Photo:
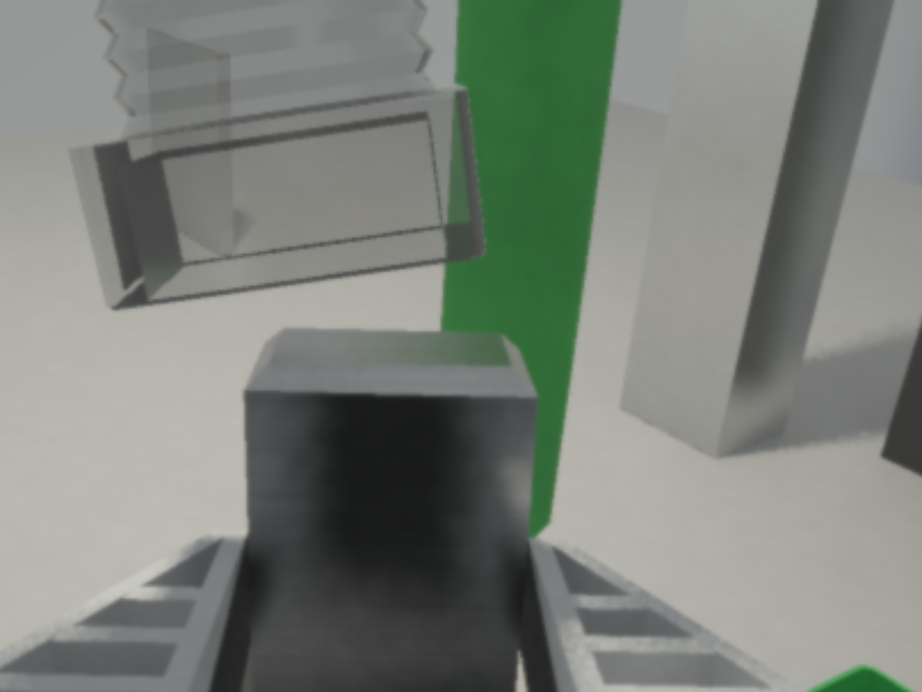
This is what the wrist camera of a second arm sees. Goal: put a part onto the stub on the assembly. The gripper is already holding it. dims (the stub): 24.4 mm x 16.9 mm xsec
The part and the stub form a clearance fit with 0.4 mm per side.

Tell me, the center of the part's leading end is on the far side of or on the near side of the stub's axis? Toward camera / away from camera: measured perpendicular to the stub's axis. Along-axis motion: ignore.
Far side

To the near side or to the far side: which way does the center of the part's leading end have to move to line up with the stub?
Near side

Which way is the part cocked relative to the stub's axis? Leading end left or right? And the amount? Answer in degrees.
10° right

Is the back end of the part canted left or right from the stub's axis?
Left

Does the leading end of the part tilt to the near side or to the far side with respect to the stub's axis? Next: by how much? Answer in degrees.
1° to the near side

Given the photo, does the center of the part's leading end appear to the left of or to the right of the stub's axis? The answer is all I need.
Left

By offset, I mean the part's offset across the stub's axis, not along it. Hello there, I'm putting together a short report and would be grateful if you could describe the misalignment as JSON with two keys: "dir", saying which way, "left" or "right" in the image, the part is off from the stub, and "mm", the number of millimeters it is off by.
{"dir": "left", "mm": 7.8}

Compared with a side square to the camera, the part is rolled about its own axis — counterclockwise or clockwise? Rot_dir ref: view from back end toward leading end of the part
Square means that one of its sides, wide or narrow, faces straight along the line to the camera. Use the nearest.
Clockwise
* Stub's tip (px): (391, 346)
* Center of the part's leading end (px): (305, 262)
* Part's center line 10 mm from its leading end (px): (284, 145)
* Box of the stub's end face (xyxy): [269, 327, 513, 367]
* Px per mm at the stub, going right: 11.2

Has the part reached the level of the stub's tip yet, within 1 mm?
No
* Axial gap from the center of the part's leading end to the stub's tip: 6.5 mm
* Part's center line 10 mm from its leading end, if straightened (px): (304, 144)
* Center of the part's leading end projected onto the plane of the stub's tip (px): (305, 334)
